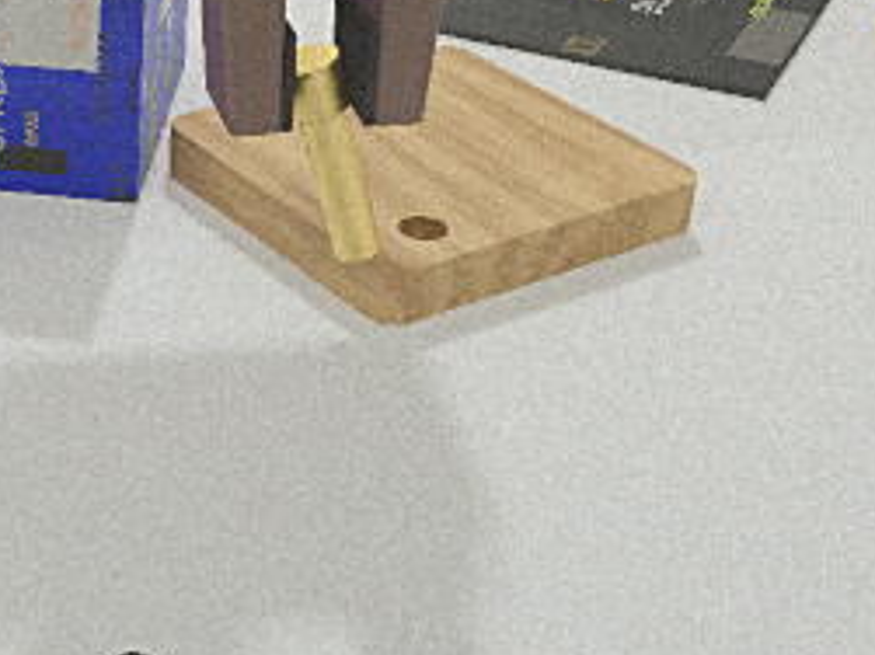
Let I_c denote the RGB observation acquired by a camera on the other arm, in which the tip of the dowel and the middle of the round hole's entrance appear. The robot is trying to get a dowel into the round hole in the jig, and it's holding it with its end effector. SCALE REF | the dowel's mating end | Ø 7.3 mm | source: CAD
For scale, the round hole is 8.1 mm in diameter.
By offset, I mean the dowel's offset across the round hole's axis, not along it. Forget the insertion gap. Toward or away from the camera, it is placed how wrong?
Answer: Too much toward the camera
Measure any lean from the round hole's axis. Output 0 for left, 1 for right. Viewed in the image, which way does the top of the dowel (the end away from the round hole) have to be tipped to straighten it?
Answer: 1
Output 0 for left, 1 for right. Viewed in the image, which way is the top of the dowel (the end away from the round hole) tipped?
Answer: 0
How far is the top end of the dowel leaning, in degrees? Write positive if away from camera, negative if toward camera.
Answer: -6°
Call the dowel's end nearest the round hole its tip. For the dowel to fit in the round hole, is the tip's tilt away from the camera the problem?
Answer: Yes
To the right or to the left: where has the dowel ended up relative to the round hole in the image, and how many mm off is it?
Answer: To the left, 9.6 mm
